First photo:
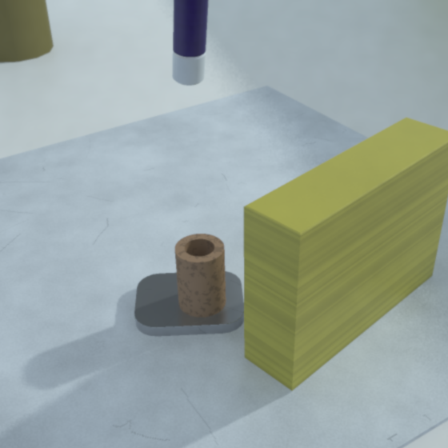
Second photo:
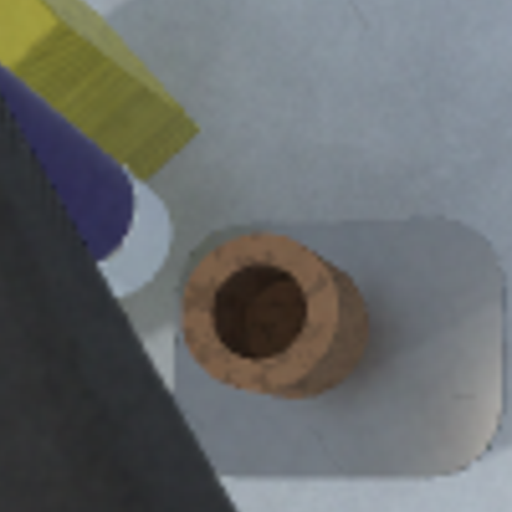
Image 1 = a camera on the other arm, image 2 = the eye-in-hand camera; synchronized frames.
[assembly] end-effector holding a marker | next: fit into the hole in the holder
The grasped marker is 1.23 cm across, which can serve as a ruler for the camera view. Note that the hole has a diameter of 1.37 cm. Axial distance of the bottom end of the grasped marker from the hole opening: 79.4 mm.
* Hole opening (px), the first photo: (199, 247)
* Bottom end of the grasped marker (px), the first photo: (188, 78)
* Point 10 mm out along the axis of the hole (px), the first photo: (198, 229)
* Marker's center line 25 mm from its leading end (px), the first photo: (190, 15)
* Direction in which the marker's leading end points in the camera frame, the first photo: [-0.05, 0.75, 0.66]
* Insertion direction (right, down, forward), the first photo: [0.04, 0.83, 0.56]
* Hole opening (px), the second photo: (258, 311)
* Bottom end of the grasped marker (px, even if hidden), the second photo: (116, 241)
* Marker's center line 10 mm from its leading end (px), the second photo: (81, 215)
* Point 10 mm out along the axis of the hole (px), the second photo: (244, 305)
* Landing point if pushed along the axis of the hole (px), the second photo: (266, 307)
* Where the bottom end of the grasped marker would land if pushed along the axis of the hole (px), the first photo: (197, 248)
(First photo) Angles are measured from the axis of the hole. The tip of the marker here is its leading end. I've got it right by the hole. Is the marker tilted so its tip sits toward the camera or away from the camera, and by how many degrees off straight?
Tip away from the camera, 8°
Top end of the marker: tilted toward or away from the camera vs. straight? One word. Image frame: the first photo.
toward
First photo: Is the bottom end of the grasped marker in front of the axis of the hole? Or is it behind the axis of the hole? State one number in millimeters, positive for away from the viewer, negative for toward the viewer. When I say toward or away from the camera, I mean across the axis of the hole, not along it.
-0.6
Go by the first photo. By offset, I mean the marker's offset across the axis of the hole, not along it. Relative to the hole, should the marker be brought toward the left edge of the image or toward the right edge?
It should be brought toward the right edge.
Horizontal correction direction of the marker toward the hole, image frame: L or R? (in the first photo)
R
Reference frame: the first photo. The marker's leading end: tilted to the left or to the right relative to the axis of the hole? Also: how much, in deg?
Left, 5°
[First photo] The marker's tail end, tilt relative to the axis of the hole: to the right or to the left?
Right
